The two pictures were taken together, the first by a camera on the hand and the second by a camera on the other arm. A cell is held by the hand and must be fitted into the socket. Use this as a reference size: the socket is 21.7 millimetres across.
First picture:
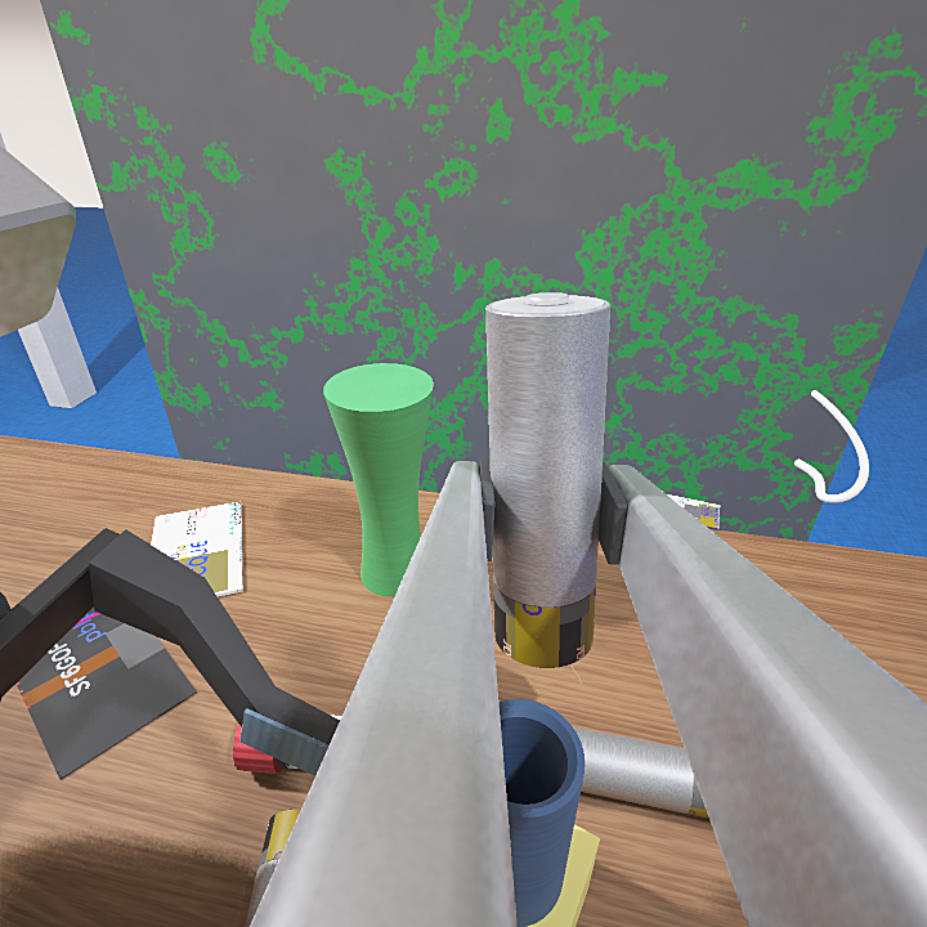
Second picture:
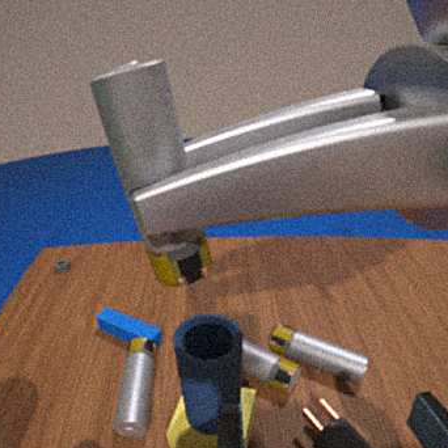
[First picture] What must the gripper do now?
Swing the cell's tail end 4.1 degrees to the right and 9.5 degrees nearer to the camera, pivoting on its lower end. Move the cell 0.0022 m to the left and 0.0072 m nearer to the camera. Then push it straight in.
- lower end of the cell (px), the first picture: (543,635)
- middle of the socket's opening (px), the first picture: (522,753)
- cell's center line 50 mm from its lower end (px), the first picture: (546,414)
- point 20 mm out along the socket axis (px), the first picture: (526,700)
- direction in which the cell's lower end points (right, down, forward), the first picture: [0.05, 0.92, 0.39]
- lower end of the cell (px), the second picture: (183,267)
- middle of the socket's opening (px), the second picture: (207,336)
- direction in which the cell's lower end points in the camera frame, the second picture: [0.16, 0.72, 0.68]
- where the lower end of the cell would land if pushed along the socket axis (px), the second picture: (190,334)
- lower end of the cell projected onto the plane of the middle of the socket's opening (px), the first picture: (534,727)

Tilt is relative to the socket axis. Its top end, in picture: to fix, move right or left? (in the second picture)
right

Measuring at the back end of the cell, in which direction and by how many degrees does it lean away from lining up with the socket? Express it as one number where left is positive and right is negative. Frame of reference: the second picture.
+9.6°

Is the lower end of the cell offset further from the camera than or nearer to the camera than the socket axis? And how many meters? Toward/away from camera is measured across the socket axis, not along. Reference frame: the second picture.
further, 0.0025 m

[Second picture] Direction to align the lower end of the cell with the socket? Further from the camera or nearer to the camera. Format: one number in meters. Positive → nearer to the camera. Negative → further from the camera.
0.0025

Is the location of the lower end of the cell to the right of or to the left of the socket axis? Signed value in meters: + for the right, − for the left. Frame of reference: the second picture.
-0.0072

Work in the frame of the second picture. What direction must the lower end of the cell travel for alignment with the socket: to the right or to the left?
right
